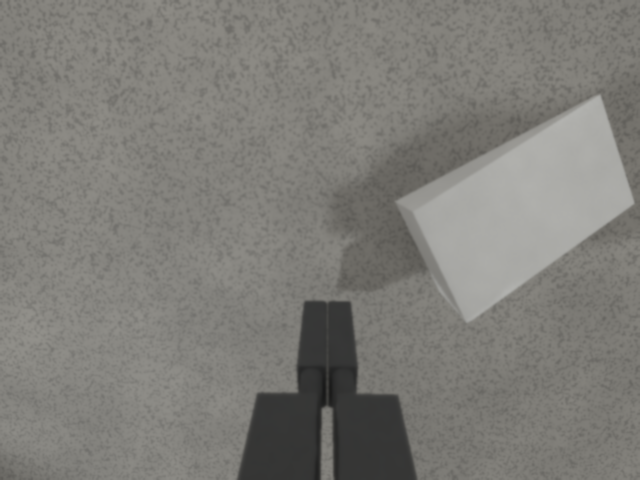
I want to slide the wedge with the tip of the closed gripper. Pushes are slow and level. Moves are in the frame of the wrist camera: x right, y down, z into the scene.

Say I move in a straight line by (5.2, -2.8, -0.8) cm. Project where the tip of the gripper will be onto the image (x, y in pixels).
(455, 255)

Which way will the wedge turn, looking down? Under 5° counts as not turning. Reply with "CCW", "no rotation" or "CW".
no rotation

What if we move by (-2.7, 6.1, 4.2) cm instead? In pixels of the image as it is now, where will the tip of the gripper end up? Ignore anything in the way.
(278, 407)
